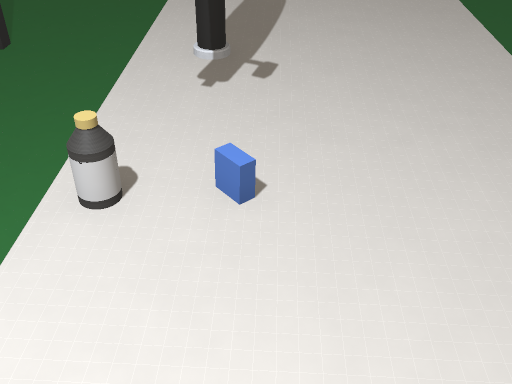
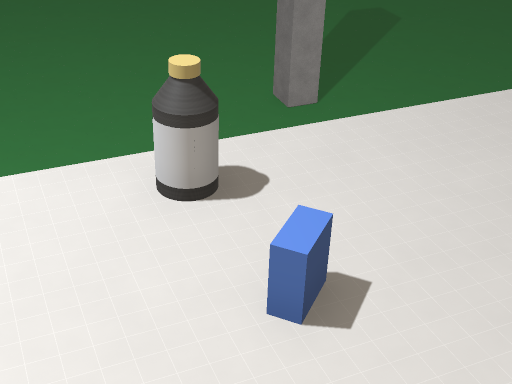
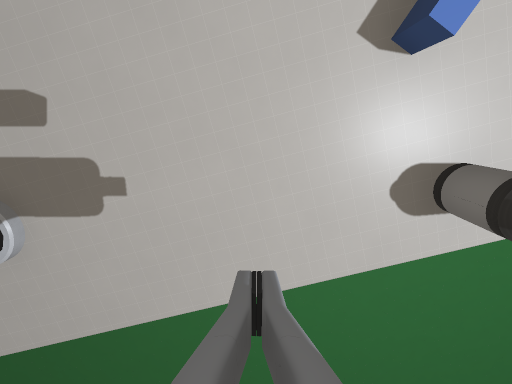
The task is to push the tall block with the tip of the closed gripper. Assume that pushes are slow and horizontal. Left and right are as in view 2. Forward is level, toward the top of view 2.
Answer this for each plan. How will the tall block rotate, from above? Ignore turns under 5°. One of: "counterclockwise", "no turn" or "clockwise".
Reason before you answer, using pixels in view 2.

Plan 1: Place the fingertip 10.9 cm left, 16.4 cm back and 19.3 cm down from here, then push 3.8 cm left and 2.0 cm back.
Center of mass: (299, 263)
Path: (343, 231) to (300, 244)
Looking along the push, its line passes 1.9 cm right of the center of mass.
Pushing on the right turns it counterclockwise.
Answer: counterclockwise
